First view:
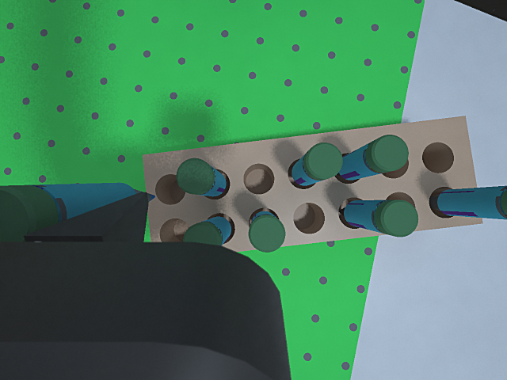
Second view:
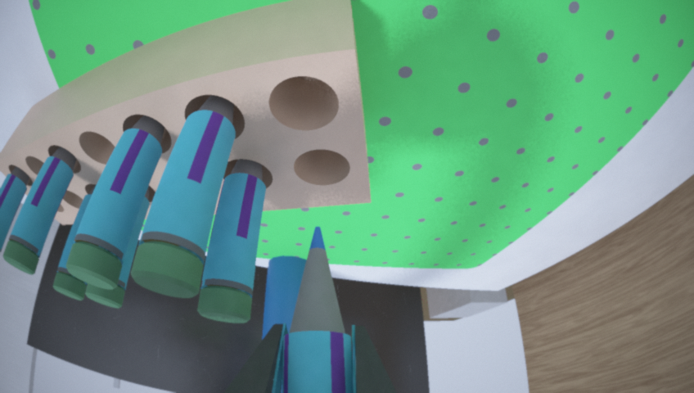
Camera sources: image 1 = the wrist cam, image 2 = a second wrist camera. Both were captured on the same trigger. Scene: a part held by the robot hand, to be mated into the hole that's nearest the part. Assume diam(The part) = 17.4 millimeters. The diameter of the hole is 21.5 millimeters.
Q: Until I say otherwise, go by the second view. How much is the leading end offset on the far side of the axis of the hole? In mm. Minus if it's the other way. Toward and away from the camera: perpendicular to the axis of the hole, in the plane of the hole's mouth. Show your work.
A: The second view: leading end at (317, 227), hole at (321, 168)
The first view: leading end at (153, 196), hole at (170, 189)
Let g be the gap along the axis, d the offset away from the second view's camera, and s the offset to the right in the second view
s ≈ -0.6 mm
In the second view it looks 18.4 mm out along the axis: 0.77 g + 0.63 d = 18.4
In the first view it looks 5.5 mm across the axis (down is positive): -1.0 d + 0.04 s = 5.5
Solving: g = 28.4 mm, d = -5.5 mm
Answer: -5.5
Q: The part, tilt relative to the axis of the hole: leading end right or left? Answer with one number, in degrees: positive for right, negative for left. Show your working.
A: Leading end at (317, 227)
30 mm back along its center line: (317, 322)
If it were straight, that would be at (315, 324)
The difference has a component of 1.6 px right
At about 3.74 px/mm, that's 1.6 / 3.74 = 0.4 mm
Its rear end leans asin(0.4 / 30) = 1° that way, so its leading end points left
Answer: -1
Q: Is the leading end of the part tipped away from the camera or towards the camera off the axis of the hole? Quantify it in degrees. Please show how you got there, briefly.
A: If it were straight, the part would be seen about 62° from end-on
It's seen about 57° from end-on
Its rear end leans 62 - 57 = 5° towards the camera, so its leading end points away from the camera
Answer: 5° away
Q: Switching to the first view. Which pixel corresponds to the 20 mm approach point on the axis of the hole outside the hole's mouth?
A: (159, 187)
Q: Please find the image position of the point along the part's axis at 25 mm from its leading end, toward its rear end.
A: (131, 200)
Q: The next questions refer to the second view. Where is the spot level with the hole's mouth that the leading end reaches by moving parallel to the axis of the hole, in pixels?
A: (320, 159)
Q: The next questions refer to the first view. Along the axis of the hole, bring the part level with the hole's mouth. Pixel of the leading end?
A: (170, 197)
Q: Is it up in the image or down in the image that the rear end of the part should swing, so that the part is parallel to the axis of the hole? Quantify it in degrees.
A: 5° up
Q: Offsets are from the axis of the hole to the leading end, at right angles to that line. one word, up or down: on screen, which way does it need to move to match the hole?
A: up
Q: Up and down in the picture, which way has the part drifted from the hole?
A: Down
